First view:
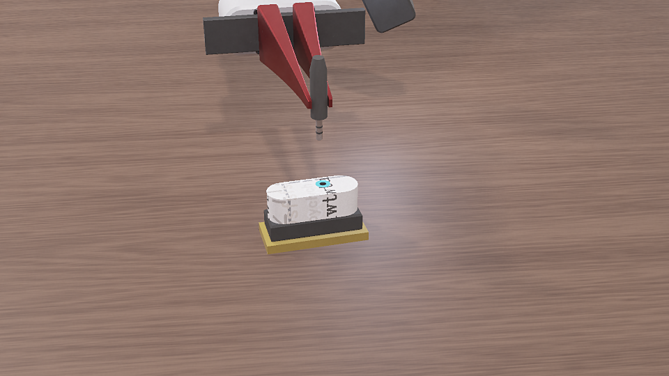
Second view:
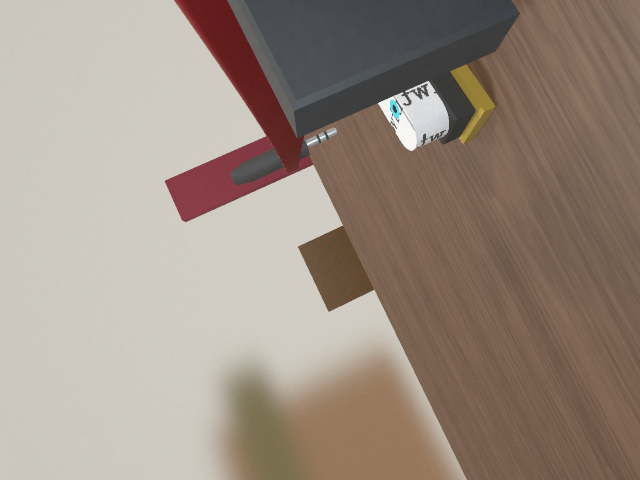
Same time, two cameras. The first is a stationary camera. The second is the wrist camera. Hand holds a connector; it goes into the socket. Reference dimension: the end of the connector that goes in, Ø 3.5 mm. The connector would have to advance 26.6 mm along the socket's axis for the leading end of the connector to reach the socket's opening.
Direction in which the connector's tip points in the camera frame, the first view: [0.00, 0.83, 0.55]
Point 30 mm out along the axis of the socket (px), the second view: [330, 137]
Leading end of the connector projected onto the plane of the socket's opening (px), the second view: [393, 105]
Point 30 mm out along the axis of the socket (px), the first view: [322, 133]
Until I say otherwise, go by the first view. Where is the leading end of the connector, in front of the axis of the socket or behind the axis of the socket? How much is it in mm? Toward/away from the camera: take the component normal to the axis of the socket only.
0.1 mm behind
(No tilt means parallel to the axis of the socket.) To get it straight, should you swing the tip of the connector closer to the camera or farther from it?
closer
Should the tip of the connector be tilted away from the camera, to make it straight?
No
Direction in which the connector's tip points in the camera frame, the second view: [0.90, -0.43, 0.00]
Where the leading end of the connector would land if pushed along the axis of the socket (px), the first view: [319, 183]
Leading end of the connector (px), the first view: [319, 139]
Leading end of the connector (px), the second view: [336, 130]
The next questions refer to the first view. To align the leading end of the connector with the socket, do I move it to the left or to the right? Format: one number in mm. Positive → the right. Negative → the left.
+1.6
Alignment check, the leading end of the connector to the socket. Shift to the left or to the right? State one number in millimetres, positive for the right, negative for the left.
+1.6
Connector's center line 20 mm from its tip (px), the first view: [318, 105]
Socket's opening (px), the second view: [394, 108]
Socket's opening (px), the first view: [322, 183]
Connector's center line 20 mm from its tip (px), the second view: [292, 151]
